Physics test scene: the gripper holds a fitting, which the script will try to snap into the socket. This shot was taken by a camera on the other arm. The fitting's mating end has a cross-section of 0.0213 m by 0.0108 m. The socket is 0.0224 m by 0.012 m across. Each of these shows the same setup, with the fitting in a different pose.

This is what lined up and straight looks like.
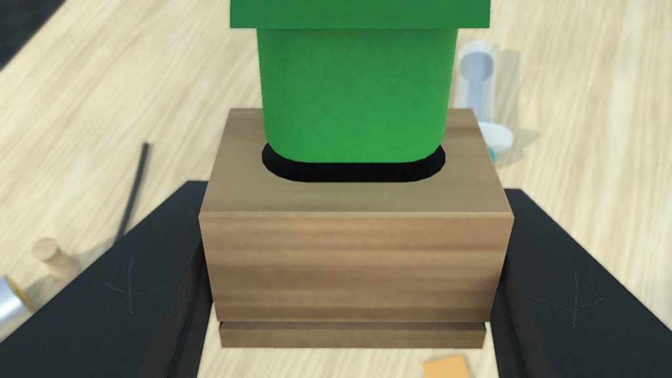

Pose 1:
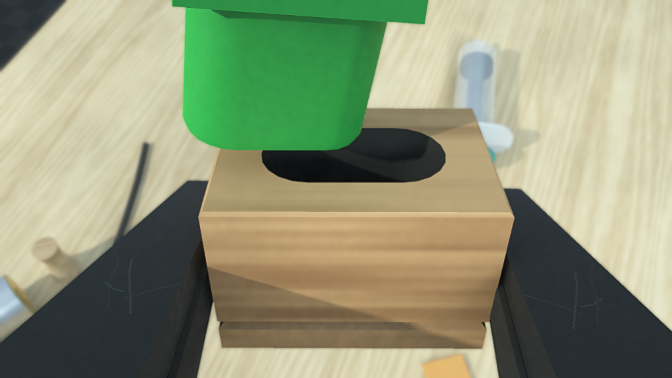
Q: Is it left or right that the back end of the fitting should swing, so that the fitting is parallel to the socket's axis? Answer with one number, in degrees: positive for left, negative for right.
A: 10.0
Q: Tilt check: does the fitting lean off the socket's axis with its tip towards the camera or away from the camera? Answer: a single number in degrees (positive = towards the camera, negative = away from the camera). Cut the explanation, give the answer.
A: -0.4
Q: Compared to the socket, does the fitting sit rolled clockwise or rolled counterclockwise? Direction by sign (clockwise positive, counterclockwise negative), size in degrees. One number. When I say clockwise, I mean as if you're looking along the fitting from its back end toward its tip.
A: -15.0
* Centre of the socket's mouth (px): (353, 153)
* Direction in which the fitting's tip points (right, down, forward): [-0.17, 0.79, 0.59]

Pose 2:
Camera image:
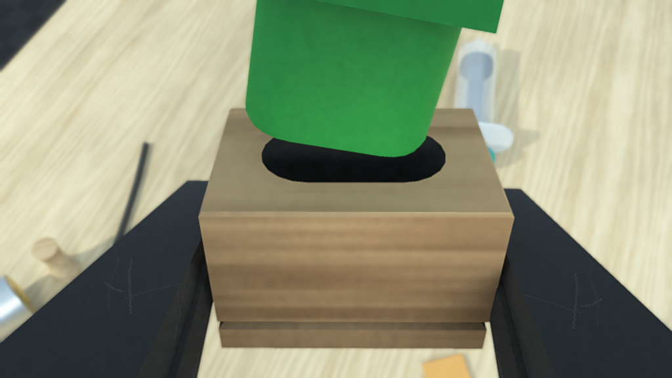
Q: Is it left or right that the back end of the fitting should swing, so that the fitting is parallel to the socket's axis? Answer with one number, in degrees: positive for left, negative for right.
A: 10.6
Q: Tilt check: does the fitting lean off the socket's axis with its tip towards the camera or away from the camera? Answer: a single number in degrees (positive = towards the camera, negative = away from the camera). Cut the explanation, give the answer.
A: 0.6
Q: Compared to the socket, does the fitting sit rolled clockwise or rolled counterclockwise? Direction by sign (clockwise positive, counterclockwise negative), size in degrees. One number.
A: 0.0
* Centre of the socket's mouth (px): (353, 153)
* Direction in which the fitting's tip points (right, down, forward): [-0.18, 0.79, 0.58]

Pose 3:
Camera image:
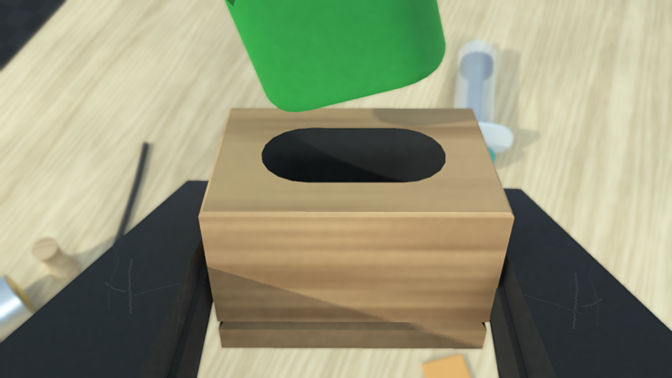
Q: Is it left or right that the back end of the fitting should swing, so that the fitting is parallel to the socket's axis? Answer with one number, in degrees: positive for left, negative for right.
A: -17.2
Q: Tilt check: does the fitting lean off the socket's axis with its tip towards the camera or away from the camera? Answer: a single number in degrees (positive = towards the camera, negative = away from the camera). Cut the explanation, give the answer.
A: -2.8
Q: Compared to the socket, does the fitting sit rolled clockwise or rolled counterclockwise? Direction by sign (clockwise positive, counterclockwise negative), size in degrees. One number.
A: 2.8
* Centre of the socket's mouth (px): (353, 153)
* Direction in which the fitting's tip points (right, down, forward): [0.30, 0.74, 0.60]

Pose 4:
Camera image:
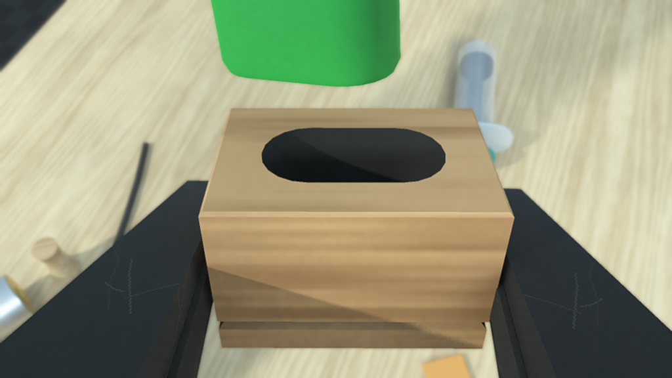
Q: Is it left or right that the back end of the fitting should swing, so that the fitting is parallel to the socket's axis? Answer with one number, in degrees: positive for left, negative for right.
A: -4.7
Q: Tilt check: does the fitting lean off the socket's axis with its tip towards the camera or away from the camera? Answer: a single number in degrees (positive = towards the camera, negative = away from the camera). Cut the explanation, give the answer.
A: 4.8
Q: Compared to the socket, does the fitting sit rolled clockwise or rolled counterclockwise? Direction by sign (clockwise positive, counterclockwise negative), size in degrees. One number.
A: 23.8
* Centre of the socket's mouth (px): (353, 153)
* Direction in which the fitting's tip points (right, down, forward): [0.08, 0.84, 0.53]

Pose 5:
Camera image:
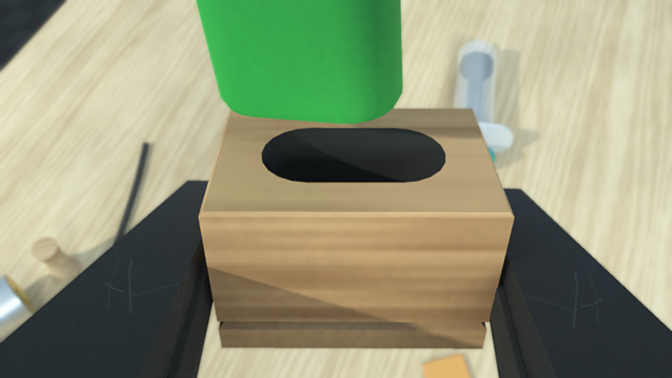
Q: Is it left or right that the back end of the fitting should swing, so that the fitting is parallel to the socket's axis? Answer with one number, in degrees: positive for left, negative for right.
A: -5.6
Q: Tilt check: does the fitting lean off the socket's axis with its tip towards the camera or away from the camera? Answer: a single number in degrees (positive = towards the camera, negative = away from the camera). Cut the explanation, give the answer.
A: -2.5
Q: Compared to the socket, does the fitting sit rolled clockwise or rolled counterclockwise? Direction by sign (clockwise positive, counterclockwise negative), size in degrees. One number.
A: 16.0
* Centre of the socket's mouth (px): (353, 153)
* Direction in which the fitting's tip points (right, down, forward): [0.10, 0.77, 0.63]
